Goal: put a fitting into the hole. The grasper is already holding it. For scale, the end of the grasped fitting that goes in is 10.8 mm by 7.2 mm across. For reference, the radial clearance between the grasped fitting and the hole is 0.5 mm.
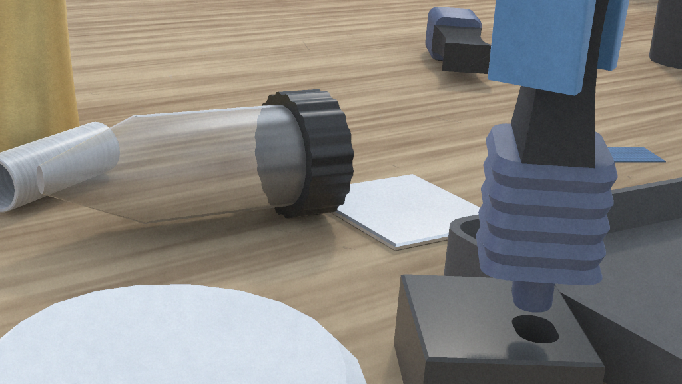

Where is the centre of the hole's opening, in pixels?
(535, 328)

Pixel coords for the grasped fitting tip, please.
(531, 299)

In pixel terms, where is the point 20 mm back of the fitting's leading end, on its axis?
(543, 200)

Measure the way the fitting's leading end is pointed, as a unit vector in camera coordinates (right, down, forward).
[-0.05, 0.93, 0.37]

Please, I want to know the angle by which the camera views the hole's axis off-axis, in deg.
64

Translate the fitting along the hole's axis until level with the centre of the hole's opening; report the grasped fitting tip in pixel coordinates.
(526, 331)

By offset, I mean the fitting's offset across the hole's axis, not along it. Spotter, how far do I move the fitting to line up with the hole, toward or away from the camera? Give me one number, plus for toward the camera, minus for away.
-1.7 mm

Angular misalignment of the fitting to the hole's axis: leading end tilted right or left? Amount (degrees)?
1° right

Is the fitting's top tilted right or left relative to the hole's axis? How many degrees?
1° left

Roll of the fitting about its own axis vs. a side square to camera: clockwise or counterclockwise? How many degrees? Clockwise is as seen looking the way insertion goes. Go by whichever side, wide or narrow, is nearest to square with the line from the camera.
9° counterclockwise

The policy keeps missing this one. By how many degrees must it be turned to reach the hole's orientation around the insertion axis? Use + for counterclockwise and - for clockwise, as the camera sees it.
8°

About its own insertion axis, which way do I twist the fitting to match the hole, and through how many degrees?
Counterclockwise, through 8 degrees.

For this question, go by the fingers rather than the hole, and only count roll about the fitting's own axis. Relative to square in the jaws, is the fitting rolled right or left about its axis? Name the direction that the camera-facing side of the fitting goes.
right

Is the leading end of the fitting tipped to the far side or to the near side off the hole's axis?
far side
